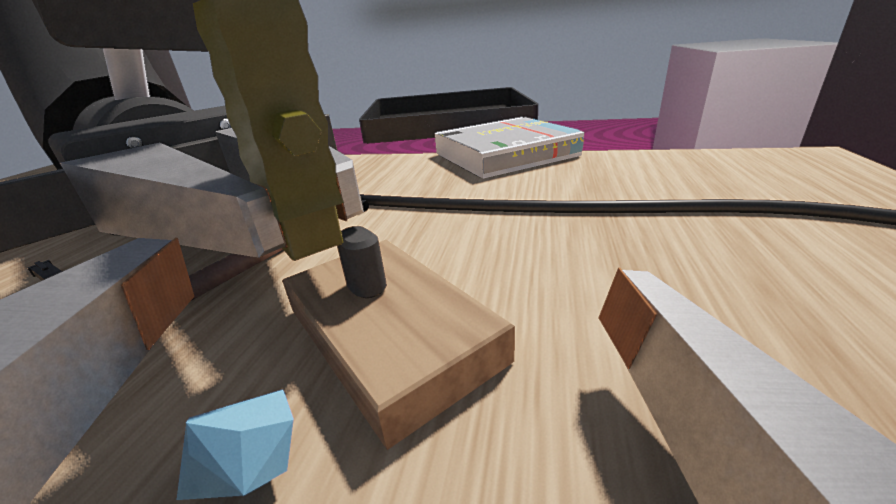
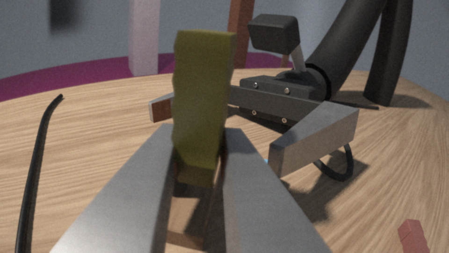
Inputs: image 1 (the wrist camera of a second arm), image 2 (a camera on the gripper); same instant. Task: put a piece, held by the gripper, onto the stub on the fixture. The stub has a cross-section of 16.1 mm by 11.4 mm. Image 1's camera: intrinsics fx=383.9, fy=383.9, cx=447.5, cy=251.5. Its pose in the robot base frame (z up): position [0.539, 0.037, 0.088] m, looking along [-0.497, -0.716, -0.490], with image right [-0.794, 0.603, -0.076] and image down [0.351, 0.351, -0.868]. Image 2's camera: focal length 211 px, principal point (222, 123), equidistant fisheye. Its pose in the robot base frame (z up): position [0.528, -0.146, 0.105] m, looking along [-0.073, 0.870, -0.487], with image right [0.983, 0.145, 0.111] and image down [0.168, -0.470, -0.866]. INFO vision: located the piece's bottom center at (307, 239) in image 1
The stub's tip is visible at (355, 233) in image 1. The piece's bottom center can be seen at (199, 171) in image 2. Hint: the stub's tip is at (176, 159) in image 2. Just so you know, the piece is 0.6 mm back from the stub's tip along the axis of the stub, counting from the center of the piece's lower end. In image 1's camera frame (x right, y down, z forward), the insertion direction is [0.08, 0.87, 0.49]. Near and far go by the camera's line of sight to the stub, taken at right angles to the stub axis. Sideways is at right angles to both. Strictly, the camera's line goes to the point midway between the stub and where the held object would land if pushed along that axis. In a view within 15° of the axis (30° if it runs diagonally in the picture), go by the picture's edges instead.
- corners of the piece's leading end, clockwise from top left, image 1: (271, 236), (319, 220), (344, 243), (292, 262)
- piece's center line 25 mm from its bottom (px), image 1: (285, 159)
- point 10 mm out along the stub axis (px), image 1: (349, 204)
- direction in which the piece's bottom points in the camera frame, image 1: [0.05, 0.85, 0.52]
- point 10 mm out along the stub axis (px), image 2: (176, 142)
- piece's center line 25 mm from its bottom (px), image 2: (202, 123)
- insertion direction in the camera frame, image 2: [-0.11, 0.87, 0.49]
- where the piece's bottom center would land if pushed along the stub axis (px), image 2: (199, 172)
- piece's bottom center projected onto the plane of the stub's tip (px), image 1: (307, 241)
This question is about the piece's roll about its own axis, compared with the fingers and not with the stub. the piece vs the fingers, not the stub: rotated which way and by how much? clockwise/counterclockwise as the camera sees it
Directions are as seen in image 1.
clockwise, 11°
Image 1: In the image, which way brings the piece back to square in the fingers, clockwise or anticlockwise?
anticlockwise
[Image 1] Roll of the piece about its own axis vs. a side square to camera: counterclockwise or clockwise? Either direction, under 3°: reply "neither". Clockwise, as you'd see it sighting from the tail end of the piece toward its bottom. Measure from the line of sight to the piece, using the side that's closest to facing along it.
counterclockwise
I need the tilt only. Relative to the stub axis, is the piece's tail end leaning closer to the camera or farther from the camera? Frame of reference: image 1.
closer
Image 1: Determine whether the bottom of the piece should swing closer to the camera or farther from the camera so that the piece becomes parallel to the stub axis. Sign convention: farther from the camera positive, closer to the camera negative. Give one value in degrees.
-2
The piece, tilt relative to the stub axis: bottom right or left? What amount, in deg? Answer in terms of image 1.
1° left
